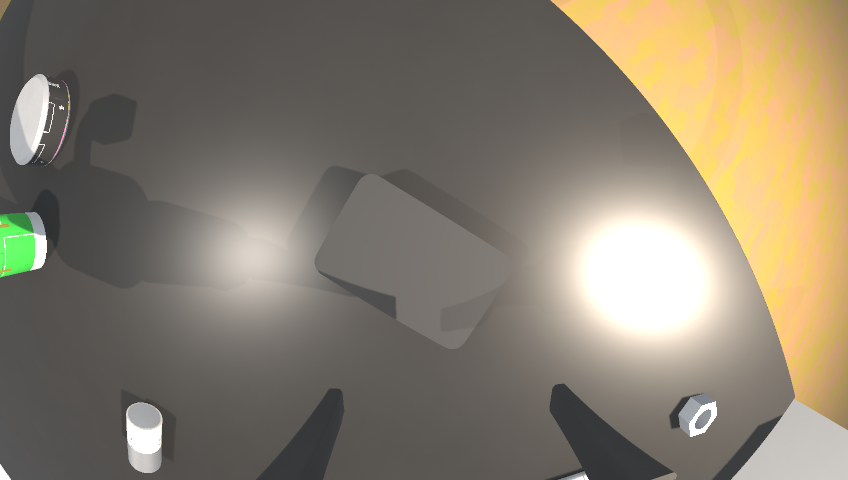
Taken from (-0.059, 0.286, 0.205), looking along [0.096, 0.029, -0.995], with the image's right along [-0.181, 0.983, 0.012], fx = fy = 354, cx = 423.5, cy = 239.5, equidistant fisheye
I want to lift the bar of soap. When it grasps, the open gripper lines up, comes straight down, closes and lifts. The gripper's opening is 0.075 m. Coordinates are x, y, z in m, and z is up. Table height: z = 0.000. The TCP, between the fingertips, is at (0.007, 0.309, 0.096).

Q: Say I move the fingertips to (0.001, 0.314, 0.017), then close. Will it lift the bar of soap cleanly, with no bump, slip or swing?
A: No.
